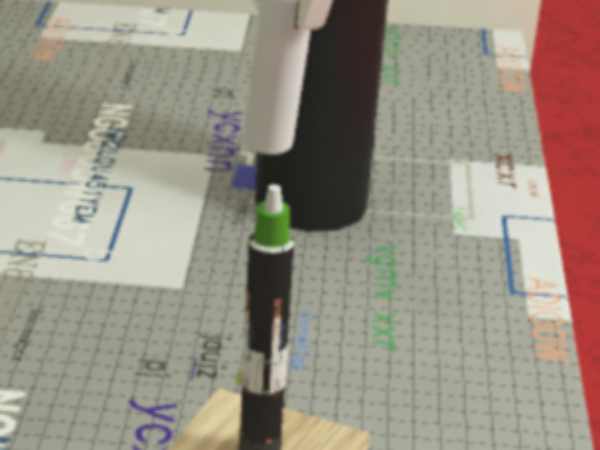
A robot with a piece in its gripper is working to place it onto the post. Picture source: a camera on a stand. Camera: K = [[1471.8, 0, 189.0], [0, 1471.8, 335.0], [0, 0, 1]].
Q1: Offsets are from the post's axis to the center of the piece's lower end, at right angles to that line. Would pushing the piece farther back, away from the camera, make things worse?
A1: Yes
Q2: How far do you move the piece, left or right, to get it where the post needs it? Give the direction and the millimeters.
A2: 3.4 mm right
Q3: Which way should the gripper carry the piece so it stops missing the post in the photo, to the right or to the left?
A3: It should carry it to the right.
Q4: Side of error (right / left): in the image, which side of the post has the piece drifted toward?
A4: Left
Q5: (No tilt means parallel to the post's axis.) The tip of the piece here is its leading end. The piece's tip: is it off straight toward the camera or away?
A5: Away, by 6°.
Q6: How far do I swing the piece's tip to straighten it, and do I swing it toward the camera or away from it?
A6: 6°, toward the camera
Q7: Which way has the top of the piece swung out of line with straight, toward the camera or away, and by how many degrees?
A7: Toward the camera, 6°
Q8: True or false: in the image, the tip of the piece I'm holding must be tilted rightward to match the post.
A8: True
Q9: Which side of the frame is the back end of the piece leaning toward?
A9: Right
